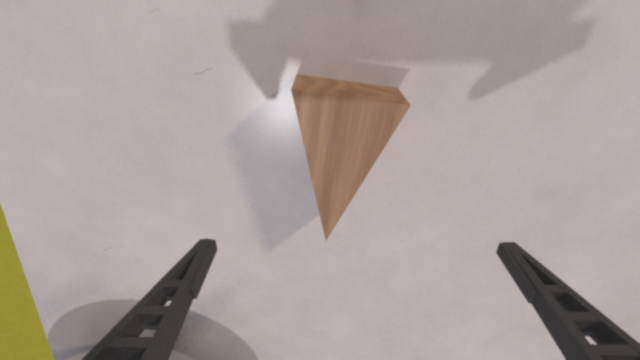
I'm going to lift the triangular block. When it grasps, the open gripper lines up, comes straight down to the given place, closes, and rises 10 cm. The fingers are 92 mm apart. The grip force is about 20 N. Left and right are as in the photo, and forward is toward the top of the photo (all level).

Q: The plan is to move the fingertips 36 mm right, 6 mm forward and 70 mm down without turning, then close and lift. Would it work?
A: No.

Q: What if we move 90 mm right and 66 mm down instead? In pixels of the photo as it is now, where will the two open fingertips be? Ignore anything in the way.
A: [433, 157] and [619, 158]

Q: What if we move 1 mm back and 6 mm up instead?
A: [211, 258] and [505, 261]
